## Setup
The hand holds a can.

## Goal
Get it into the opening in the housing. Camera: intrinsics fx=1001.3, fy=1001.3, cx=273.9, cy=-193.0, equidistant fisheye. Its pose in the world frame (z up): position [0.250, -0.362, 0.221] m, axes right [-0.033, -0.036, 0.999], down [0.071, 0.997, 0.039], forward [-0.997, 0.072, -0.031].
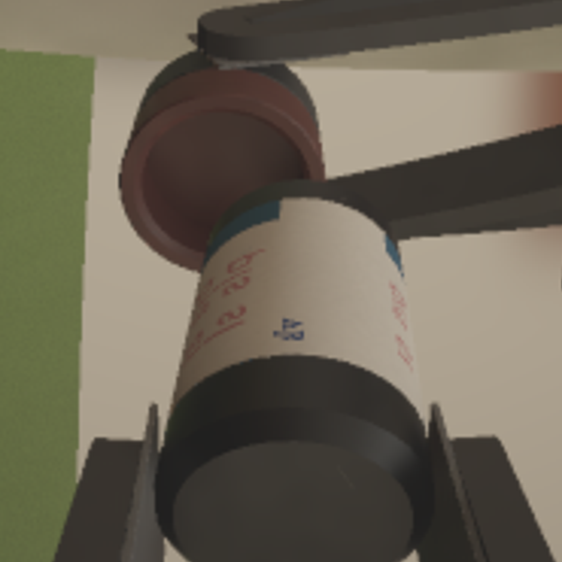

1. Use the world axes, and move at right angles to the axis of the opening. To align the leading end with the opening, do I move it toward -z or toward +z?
-z
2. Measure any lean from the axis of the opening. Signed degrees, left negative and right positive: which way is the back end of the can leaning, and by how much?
-3°
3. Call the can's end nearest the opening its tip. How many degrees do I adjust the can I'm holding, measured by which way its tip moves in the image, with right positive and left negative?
-3°
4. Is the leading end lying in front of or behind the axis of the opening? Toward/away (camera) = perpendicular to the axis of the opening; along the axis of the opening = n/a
In front
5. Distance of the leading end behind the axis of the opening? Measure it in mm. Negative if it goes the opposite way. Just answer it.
-4.8
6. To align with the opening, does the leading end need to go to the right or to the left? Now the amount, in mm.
Left, 11.1 mm
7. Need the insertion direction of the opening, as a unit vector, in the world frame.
[-1.00, 0.00, -0.04]
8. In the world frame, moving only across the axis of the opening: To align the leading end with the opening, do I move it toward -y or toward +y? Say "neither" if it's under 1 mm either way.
+y
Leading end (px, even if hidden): (303, 257)
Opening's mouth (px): (222, 189)
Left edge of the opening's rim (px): (140, 187)
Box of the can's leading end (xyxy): [223, 187, 382, 321]
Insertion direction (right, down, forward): [-0.01, -0.07, 1.00]
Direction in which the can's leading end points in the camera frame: [0.04, -0.07, 1.00]
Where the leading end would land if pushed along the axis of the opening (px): (295, 162)
